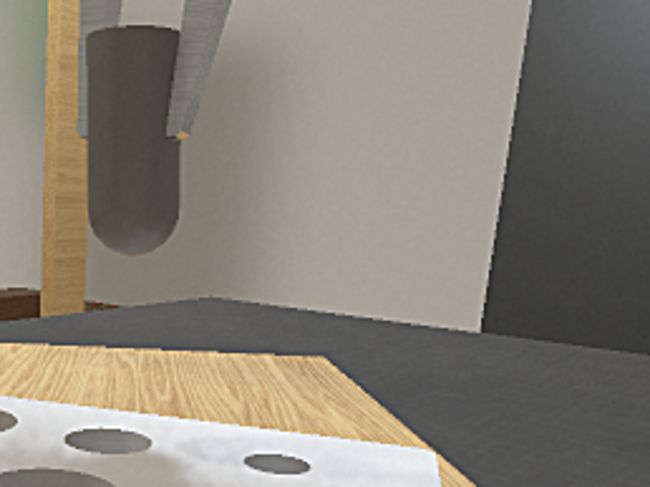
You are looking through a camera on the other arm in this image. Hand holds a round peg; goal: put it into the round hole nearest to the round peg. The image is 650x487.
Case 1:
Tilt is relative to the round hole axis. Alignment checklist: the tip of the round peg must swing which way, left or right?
left
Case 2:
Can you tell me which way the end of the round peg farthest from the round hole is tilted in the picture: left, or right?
Left
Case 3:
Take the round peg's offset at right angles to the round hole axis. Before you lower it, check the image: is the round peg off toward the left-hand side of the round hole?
No
